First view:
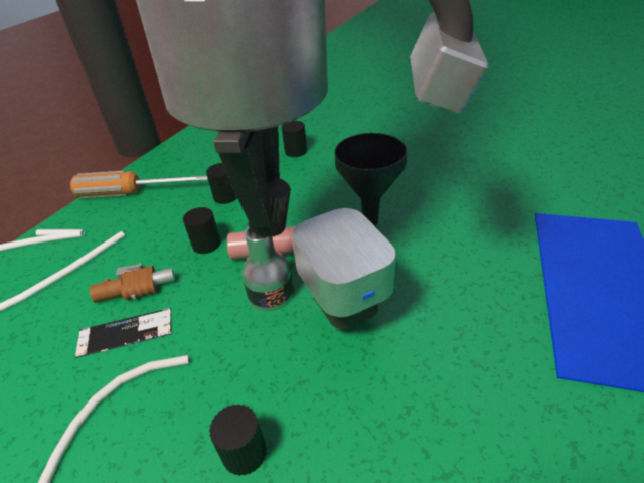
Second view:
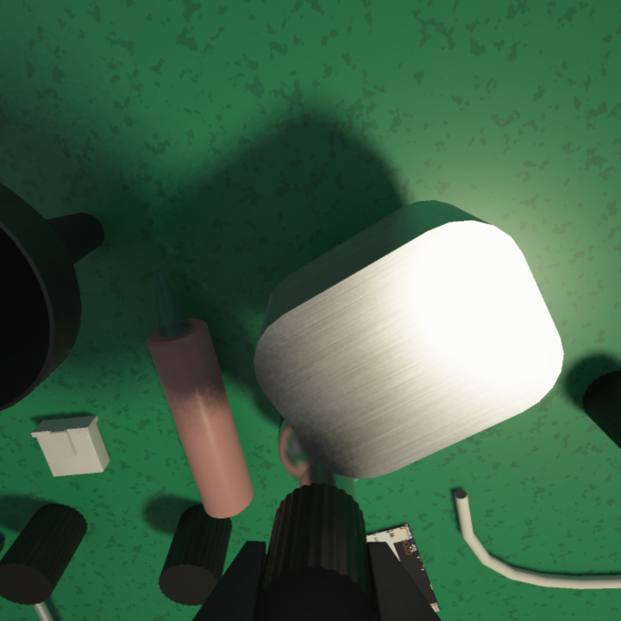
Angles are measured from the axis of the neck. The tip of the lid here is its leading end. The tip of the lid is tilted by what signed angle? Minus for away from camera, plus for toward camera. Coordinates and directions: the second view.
-13°

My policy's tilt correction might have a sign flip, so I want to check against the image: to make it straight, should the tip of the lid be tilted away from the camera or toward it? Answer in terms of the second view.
The tip should be tilted toward the camera.

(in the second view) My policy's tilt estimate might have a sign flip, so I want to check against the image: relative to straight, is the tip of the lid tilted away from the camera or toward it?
The tip is tilted away from the camera.

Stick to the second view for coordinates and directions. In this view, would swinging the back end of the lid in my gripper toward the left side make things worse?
Yes

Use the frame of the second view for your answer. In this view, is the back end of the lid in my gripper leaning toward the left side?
Yes

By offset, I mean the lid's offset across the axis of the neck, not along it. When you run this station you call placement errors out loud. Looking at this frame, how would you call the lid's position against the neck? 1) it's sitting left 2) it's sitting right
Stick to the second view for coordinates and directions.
1

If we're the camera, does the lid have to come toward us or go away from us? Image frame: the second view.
away from us
